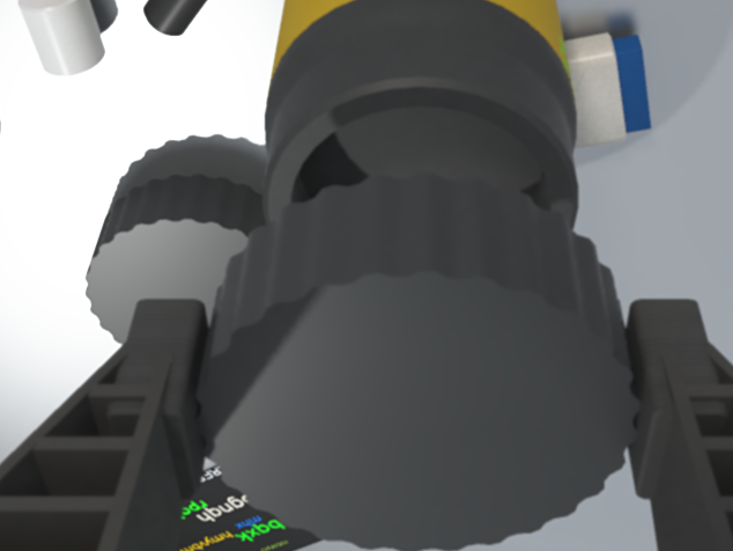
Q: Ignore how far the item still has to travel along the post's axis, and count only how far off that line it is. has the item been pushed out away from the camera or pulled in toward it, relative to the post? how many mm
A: pulled in toward the camera, 2.5 mm
